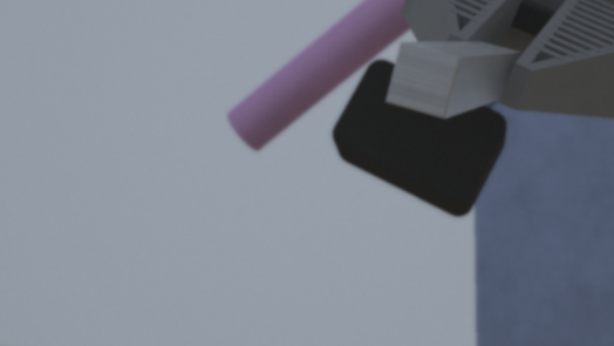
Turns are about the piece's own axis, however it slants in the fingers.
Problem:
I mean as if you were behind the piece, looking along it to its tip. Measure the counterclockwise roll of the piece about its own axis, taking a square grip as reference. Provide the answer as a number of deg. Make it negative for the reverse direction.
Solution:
-10
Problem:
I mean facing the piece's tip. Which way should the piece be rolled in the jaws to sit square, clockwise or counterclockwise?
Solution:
Clockwise
